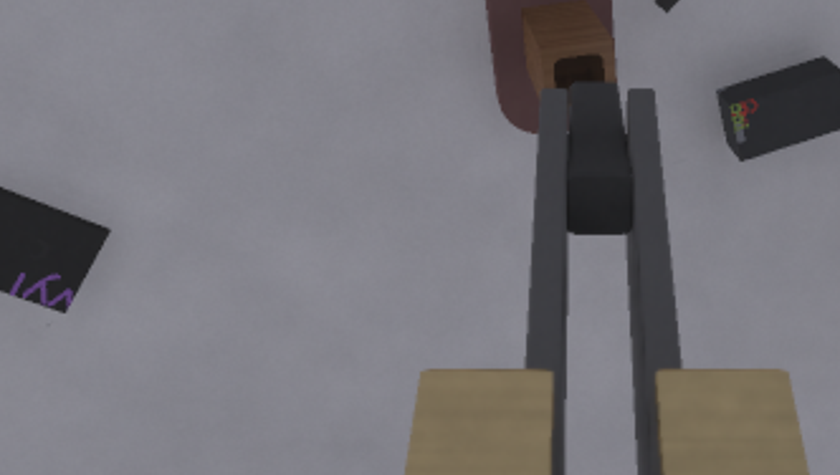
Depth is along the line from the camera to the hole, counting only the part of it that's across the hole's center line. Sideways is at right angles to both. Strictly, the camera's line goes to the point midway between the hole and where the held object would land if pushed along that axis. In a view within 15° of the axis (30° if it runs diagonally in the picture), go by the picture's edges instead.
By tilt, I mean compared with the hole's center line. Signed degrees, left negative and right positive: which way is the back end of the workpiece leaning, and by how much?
-6.6°

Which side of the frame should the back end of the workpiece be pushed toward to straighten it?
Right

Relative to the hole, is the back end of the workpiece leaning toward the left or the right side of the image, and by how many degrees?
Toward the left side, 6.6 degrees

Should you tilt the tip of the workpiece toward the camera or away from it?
toward

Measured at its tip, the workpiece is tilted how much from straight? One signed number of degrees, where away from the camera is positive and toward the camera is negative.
+12.1°

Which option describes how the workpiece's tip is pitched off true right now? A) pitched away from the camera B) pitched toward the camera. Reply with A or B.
A
